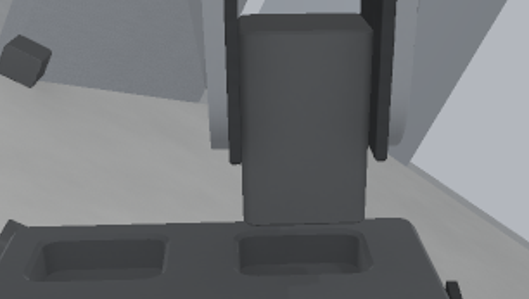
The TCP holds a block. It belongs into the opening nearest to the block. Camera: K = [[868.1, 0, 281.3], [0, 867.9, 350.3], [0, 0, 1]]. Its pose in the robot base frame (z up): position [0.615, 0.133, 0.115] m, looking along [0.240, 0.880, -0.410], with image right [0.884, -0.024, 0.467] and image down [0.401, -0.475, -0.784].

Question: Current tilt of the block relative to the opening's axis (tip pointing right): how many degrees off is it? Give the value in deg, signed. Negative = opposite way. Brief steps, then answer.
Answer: Tip at (301, 208)
20 mm back along its center line: (302, 71)
If it were straight, that would be at (302, 71)
The difference has a component of 0.0 px left
At about 7.2 px/mm, that's 0.0 / 7.2 = 0.0 mm
Its rear end leans asin(0.0 / 20) = 0° that way
So: 0
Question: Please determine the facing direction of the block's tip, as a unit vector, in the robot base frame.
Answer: [0.47, 0.03, -0.88]
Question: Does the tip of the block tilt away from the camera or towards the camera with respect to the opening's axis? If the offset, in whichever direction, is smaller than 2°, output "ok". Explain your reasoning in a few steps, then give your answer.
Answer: Tip at (301, 208)
20 mm back along its center line: (302, 71)
If it were straight, that would be at (302, 71)
The difference has a component of 0.0 px away from the camera
At about 1.62 px/mm, that's 0.0 / 1.62 = 0.0 mm
Its rear end leans asin(0.0 / 20) = 0° that way
So: ok
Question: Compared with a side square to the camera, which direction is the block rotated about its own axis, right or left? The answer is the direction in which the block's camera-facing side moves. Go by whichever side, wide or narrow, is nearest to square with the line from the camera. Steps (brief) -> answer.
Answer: Across its tip, its midline runs from (243, 209) to (360, 206)
Square to the camera, that would run from (243, 207) to (360, 208)
So it's rolled about 4° right
So: right
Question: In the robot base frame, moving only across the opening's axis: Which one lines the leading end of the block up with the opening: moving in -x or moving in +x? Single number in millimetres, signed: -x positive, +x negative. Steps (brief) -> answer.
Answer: Move right ≈ 0.0 mm, along [0.88, -0.05, 0.47]
Move away from the camera ≈ 0.0 mm, along [0.03, 1.00, 0.05]
x: 0.0 × 0.88 + 0.0 × 0.03 = 0.0 mm
So: 0.0
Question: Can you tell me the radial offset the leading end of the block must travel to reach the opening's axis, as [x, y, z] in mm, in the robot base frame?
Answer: [0.0, 0.0, 0.0]
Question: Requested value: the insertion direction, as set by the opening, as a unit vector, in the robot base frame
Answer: [0.47, 0.03, -0.88]
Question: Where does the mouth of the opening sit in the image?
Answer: (301, 250)
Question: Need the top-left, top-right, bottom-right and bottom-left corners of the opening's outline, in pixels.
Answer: (237, 232), (357, 229), (371, 270), (238, 274)
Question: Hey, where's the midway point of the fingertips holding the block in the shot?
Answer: (303, 141)
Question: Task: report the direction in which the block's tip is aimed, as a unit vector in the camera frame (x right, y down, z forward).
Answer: [0.01, 0.86, 0.50]
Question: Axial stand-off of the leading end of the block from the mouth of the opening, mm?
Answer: 6.9 mm
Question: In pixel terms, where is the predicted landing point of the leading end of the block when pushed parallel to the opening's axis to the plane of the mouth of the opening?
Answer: (301, 250)
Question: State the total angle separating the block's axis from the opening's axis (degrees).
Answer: 0°
